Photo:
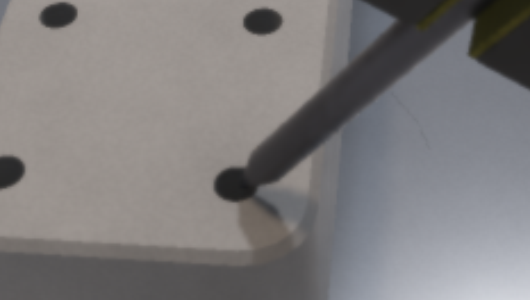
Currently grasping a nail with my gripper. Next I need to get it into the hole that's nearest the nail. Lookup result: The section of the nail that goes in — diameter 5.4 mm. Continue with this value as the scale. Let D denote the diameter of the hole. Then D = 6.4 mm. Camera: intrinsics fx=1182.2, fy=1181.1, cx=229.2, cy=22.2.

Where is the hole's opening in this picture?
(236, 184)

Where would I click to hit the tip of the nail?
(241, 186)

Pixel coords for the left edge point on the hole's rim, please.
(213, 186)

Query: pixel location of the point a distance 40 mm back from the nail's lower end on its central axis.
(389, 58)

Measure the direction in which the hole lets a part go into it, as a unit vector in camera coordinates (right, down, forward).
[0.08, 0.74, 0.67]

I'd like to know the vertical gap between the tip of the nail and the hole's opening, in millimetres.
0 mm

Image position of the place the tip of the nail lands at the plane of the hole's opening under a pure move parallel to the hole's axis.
(242, 188)

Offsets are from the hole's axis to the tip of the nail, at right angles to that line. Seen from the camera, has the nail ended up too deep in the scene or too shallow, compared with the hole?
Too shallow

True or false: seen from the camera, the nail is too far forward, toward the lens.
True

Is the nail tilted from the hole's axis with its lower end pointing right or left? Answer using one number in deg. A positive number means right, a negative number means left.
-27

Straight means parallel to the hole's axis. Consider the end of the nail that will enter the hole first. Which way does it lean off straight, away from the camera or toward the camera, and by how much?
Away from the camera, 20°

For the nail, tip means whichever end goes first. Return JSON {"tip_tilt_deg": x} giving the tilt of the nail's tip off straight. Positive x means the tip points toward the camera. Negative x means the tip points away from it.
{"tip_tilt_deg": -20}
